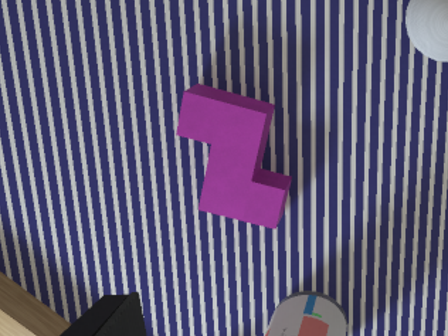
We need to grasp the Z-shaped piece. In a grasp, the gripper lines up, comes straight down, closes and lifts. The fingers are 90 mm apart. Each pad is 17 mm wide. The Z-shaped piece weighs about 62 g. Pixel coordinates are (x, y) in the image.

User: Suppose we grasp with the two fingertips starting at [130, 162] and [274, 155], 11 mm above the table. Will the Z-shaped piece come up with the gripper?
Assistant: Yes
